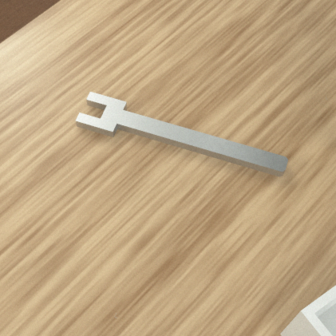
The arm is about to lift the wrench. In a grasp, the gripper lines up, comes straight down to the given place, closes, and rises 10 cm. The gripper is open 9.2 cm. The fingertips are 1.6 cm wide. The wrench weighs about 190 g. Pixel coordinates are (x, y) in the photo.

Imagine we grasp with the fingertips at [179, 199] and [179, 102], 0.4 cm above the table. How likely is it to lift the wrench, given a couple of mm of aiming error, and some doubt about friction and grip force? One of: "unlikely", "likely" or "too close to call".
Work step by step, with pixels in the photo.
Way in: clear.
The fingers overlap it by 0.5 cm from their tips.
Width at the pads: 1.9 cm
Once gripped, the pads press on it head-on.
Weight: about 190 g
Center of mass: [171, 134], 0.7 cm horizontally from the middle of where it's gripped
The pads can hold that.
Answer: likely
